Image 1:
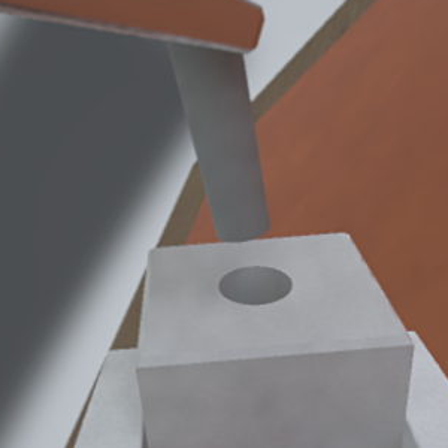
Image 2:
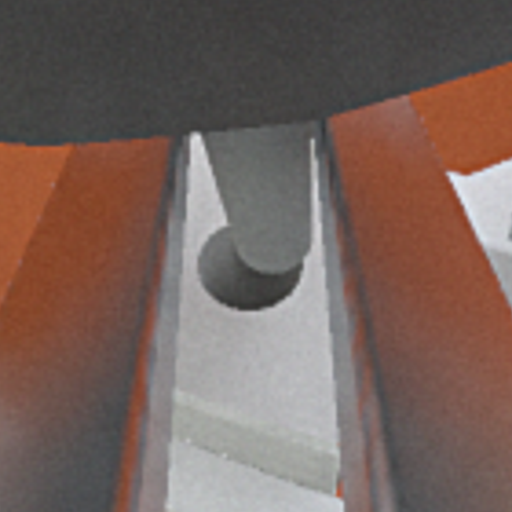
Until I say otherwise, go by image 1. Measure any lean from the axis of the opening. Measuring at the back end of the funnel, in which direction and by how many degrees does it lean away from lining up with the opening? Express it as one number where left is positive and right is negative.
+8°
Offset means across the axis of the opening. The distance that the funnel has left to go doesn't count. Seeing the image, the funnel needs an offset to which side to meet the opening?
The right
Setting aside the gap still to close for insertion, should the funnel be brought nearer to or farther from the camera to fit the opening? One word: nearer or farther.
farther
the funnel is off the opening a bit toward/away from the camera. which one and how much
toward, 3.6 mm
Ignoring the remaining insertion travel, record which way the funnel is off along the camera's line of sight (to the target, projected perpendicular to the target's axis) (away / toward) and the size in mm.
Toward, 3.6 mm
